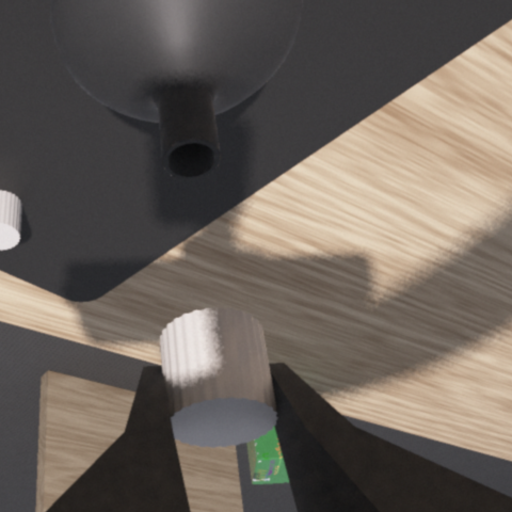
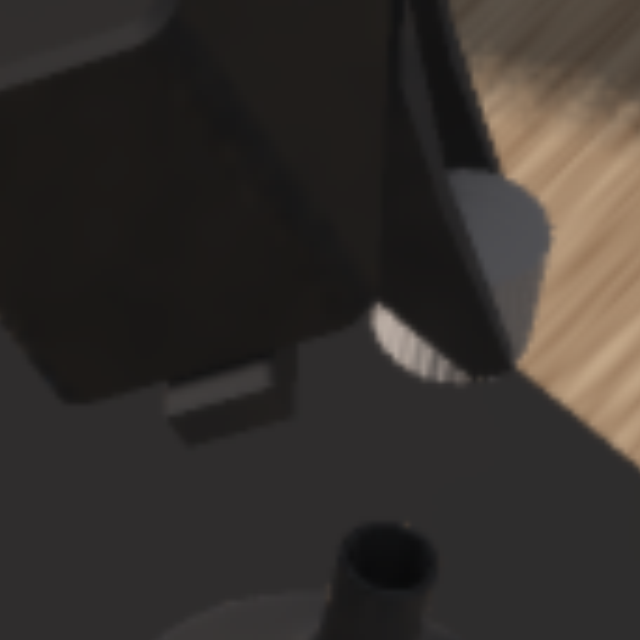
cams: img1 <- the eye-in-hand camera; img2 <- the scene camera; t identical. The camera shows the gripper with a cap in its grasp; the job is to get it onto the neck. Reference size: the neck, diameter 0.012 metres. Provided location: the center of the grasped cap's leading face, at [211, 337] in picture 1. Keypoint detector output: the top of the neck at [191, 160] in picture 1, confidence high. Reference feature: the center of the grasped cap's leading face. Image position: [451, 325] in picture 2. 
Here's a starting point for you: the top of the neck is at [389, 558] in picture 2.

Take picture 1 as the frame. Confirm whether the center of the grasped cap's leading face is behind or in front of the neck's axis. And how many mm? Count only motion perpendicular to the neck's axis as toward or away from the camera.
0 mm
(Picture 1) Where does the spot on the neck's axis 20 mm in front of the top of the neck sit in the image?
[199, 236]
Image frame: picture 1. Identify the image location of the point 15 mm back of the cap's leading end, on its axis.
[220, 415]
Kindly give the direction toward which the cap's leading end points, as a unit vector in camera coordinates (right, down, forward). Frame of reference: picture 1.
[-0.03, -0.80, 0.60]
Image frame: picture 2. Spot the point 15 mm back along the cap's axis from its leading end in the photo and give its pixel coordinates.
[470, 235]
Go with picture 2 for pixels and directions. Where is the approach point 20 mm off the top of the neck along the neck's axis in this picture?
[418, 450]
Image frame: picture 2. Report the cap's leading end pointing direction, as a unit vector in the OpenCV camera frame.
[0.00, 0.65, 0.76]
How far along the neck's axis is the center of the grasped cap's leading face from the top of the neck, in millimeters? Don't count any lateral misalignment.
42 mm
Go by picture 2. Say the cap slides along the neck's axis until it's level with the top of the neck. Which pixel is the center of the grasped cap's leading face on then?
[389, 558]
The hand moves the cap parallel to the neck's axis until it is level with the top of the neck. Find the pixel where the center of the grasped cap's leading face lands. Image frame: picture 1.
[191, 160]
